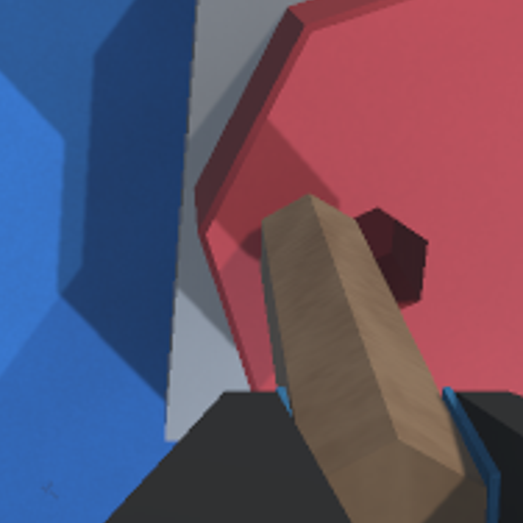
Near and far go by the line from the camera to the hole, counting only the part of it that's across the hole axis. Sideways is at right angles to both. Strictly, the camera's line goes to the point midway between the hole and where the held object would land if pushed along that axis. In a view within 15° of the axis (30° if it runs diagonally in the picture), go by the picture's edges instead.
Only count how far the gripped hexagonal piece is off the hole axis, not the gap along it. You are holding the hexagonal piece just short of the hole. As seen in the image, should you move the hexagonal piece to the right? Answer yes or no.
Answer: Yes

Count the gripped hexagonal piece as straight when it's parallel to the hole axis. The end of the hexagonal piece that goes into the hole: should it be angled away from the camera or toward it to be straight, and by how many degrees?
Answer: Toward the camera, 2°

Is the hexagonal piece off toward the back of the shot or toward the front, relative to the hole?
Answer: Toward the front

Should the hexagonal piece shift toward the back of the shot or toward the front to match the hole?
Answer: Toward the back

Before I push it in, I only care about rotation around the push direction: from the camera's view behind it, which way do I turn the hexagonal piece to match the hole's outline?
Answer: Clockwise
